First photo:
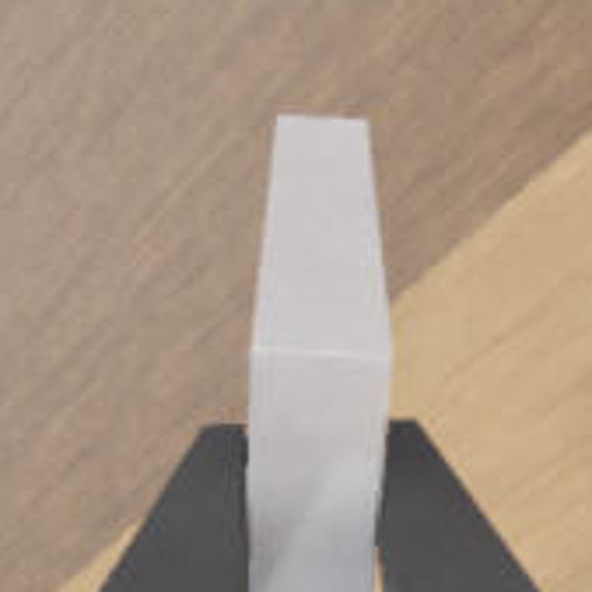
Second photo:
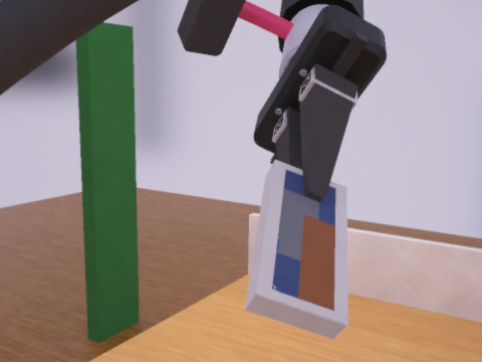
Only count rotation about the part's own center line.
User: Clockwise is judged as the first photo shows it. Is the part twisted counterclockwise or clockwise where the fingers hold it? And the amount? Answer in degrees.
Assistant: clockwise, 4°

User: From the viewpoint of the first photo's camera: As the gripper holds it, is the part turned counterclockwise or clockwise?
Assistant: clockwise

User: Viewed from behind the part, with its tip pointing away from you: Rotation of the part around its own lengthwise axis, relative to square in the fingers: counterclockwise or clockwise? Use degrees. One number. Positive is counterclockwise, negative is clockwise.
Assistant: -4

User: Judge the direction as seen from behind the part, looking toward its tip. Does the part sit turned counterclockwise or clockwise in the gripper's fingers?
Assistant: clockwise
